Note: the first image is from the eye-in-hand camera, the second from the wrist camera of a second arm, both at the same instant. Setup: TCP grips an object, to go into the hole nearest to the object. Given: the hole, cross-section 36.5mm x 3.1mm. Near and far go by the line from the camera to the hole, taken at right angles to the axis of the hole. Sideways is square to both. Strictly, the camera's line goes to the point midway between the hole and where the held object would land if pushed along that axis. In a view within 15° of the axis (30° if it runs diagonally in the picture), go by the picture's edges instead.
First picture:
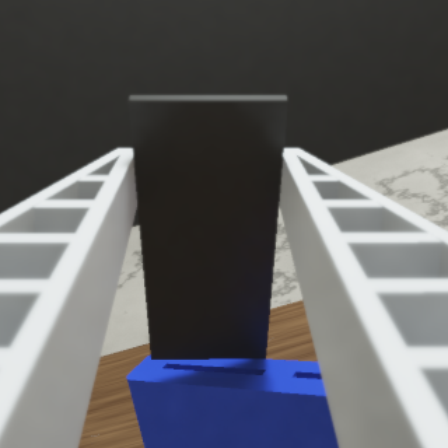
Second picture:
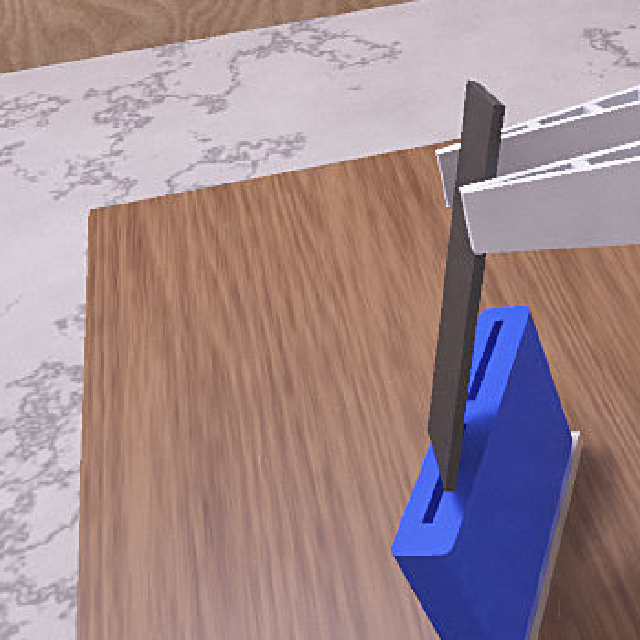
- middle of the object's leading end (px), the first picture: (208, 356)
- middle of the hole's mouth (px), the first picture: (211, 369)
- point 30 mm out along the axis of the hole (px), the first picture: (191, 280)
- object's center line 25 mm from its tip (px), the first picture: (208, 302)
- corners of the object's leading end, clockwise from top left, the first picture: (151, 352), (265, 352), (266, 359), (151, 359)
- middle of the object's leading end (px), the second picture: (440, 460)
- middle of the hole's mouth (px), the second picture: (445, 471)
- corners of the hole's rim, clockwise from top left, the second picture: (457, 424), (467, 423), (432, 523), (421, 523)
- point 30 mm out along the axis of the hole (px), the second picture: (406, 388)
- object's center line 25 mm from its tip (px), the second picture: (451, 372)
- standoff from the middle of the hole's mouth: 4.4 mm
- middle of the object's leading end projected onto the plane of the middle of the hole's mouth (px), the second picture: (445, 471)
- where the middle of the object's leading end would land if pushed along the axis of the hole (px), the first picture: (211, 369)
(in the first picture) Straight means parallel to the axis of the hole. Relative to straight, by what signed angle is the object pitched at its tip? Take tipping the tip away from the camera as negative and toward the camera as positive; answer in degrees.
-28°
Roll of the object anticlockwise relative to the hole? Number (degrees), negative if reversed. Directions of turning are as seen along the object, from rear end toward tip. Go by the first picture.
+25
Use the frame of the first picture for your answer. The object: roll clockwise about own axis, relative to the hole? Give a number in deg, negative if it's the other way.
-25
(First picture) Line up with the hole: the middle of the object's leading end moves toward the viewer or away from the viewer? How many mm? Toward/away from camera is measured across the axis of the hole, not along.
0.0 mm
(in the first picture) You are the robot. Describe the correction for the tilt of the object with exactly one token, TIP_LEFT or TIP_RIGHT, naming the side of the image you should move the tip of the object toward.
TIP_RIGHT
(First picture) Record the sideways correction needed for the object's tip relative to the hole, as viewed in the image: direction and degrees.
Right, 8°
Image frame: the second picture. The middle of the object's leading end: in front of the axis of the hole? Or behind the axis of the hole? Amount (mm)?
0.1 mm in front
